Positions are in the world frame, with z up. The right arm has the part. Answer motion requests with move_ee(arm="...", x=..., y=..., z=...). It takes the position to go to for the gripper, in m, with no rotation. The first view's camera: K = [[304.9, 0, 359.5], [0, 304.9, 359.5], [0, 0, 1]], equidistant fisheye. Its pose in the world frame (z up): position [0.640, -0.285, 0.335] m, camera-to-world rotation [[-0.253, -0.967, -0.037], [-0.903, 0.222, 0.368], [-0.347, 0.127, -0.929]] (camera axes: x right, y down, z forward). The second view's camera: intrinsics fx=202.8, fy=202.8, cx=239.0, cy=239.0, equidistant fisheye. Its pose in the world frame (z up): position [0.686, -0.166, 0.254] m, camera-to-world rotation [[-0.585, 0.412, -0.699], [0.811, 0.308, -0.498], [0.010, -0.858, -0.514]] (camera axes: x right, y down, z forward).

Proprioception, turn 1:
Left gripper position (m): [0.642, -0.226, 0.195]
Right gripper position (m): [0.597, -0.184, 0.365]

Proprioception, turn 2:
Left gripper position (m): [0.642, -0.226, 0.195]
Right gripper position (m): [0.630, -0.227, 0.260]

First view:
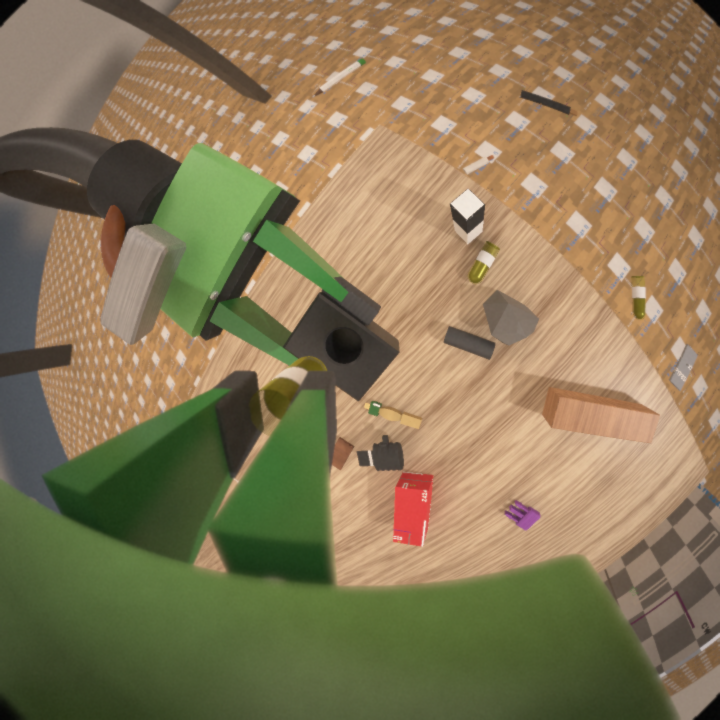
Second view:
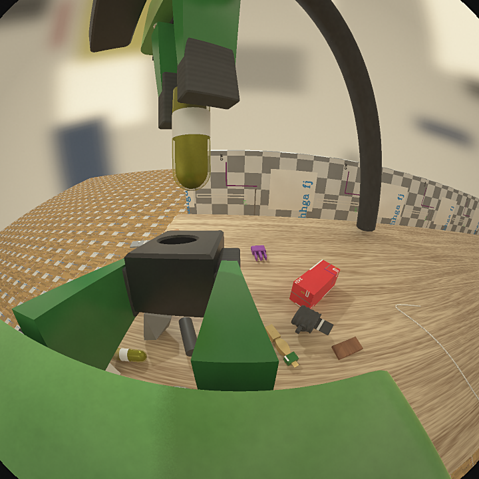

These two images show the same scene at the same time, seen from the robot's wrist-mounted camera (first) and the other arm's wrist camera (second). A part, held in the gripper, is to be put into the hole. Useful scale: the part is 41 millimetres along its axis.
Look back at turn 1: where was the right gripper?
[0.597, -0.184, 0.365]
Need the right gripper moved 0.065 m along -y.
move_ee(arm="right", x=0.630, y=-0.292, z=0.260)
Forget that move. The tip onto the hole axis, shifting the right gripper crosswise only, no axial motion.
move_ee(arm="right", x=0.631, y=-0.236, z=0.258)
